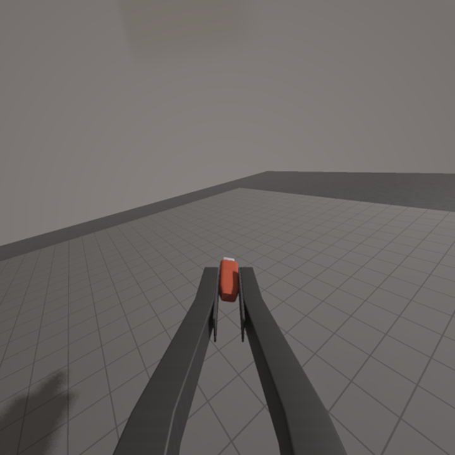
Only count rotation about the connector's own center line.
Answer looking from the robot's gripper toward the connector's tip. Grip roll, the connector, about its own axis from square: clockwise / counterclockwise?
Clockwise

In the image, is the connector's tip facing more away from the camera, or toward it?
Away
